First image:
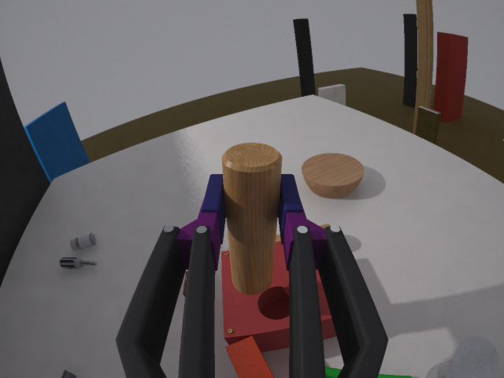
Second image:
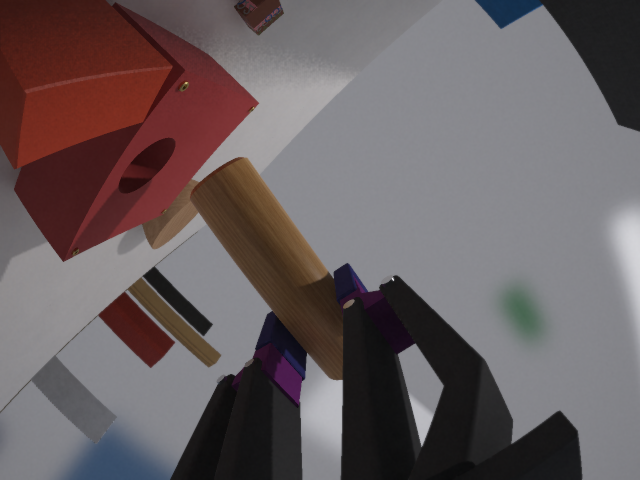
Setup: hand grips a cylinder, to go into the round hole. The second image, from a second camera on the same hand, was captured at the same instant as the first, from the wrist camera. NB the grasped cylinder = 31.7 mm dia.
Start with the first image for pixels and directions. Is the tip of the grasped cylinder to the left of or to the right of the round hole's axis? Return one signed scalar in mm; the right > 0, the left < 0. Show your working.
Tip at (251, 279), round hole at (277, 302)
Gap along the axis ≈ 25.2 mm
Pushed straight in, it lands at (256, 295)
Its miss has a component of 18.7 px to the left
Scale that way ≈ 1.16 px/mm
Offset = 18.7 / 1.16 = 16.1 mm
=> -16.1
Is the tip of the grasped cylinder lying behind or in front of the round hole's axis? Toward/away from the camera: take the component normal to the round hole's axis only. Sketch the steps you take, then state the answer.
The first image: tip at (251, 279), round hole at (277, 302)
The second image: tip at (216, 175), round hole at (147, 166)
Let g be the gap along the axis, d the offset away from the first image's camera, and s the offset to the right in the first image
s ≈ -16.0 mm
In the first image it looks 21.5 mm out along the axis: 0.49 g + 0.87 d + 0.06 s = 21.5
In the second image it looks 24.1 mm out along the axis: 0.93 g + 0.32 d + 0.19 s = 24.1
Solving: g = 25.2 mm, d = 11.6 mm
=> Behind
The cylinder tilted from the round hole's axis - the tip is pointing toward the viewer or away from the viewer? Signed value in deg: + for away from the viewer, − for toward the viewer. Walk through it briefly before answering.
Tip at (251, 279)
50 mm back along its center line: (251, 236)
If it were straight, that would be at (240, 237)
The difference has a component of 1.4 px toward the viewer
At about 1.06 px/mm, that's 1.4 / 1.06 = 1.3 mm
Its rear end leans asin(1.3 / 50) = 1° that way, so its tip points away from the viewer
=> 1
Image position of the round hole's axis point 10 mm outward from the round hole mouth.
(276, 296)
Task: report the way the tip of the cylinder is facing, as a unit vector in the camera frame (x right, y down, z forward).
[0.00, 0.82, 0.57]
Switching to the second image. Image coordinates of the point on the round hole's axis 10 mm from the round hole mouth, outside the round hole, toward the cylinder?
(161, 181)
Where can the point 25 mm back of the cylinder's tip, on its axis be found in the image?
(248, 221)
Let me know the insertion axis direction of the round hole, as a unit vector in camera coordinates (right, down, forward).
[-0.69, -0.71, -0.16]
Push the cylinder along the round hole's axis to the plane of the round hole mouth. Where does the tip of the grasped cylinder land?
(180, 137)
